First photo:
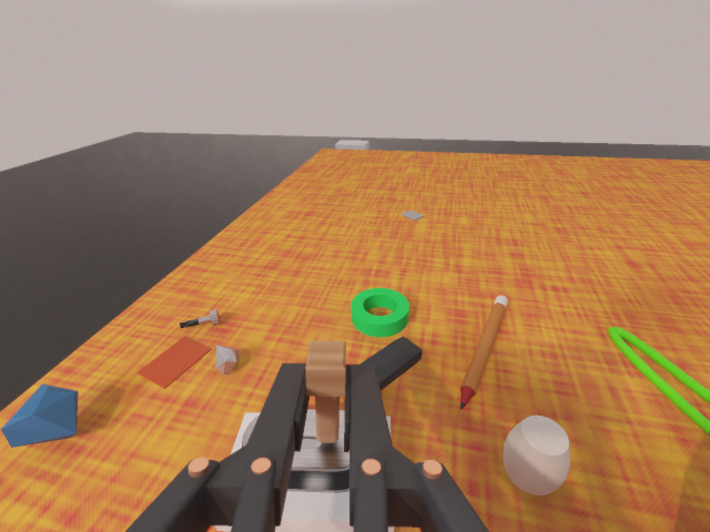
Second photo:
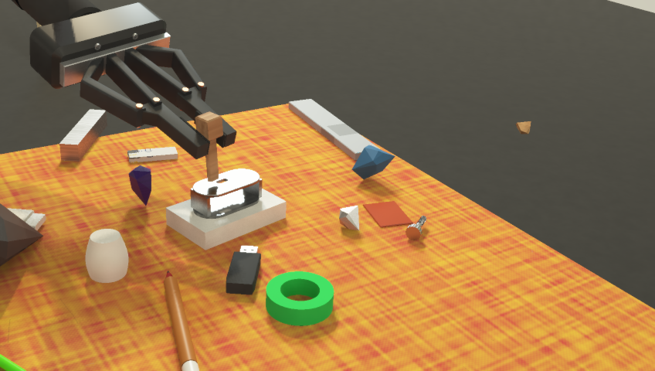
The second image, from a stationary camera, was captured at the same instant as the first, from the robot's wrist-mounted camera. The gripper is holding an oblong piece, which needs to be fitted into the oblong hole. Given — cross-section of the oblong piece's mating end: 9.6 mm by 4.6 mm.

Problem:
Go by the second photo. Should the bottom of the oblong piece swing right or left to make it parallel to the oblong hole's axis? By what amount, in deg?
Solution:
3° left

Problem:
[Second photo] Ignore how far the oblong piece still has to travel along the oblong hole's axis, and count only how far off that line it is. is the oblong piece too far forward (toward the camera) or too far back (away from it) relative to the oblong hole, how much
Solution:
too far forward, 5.0 mm

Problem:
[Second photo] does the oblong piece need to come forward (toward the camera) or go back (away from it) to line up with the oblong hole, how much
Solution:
back, 5.0 mm

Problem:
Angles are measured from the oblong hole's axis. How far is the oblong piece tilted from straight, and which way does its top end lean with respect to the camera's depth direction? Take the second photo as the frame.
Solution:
2 degrees, top end toward the camera

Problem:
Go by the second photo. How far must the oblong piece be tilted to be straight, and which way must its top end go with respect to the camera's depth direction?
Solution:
2 degrees, top end away from the camera
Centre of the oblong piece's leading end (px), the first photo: (327, 437)
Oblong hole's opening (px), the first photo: (309, 442)
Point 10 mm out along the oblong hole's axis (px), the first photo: (307, 428)
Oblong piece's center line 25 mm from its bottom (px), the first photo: (327, 400)
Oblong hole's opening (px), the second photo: (222, 181)
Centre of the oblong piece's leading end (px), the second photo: (213, 179)
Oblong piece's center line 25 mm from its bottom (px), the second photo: (210, 149)
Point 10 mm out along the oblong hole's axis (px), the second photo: (222, 168)
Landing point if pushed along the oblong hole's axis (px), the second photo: (213, 184)
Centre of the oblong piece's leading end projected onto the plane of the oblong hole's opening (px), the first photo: (328, 442)
